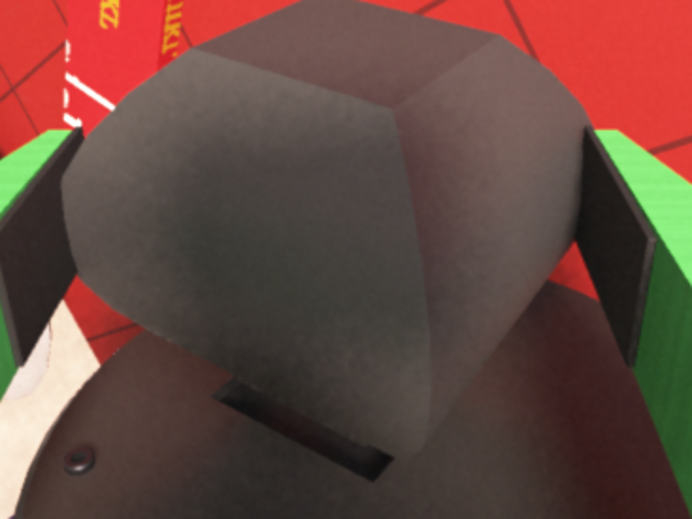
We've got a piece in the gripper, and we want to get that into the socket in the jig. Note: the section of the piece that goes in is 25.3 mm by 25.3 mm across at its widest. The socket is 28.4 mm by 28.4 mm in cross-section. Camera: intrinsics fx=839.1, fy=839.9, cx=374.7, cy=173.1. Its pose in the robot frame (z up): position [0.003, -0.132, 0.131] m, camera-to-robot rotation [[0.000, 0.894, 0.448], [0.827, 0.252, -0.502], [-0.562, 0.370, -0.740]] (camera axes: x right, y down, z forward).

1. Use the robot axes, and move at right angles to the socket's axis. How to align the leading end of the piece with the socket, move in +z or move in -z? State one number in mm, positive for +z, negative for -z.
-1.0
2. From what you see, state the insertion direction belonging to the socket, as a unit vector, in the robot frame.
[1.00, 0.00, 0.00]
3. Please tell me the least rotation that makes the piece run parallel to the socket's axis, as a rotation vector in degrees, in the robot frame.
[0, -2, 4]
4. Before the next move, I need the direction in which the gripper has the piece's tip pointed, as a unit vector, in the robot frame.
[1.00, -0.07, -0.03]
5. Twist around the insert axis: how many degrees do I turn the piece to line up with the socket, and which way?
2°, clockwise
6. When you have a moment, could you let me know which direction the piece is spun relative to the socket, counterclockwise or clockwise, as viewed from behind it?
Counterclockwise
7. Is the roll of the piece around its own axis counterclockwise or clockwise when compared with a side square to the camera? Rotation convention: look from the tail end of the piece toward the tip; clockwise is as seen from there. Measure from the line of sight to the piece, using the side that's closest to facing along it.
clockwise
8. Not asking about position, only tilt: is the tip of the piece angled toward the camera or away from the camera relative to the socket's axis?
away
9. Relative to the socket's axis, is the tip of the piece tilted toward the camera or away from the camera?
away
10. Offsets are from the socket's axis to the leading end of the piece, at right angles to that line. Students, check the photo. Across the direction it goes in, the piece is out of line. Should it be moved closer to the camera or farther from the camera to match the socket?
Farther
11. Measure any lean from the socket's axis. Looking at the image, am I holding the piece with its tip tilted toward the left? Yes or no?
Yes
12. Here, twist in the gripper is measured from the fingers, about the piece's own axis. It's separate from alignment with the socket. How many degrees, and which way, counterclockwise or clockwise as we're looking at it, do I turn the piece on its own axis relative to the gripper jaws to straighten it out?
32 degrees counterclockwise
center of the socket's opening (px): [348, 378]
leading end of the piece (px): [343, 374]
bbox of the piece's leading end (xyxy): [248, 313, 433, 446]
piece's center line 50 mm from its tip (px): [350, 78]
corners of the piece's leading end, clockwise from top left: [248, 387], [326, 313], [433, 361], [363, 446]
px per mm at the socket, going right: 6.4
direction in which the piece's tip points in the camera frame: [-0.04, 0.86, 0.50]
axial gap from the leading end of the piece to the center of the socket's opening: 1.6 mm
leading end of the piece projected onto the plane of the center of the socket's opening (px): [343, 381]
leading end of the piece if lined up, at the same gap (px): [347, 371]
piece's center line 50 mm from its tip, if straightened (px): [336, 69]
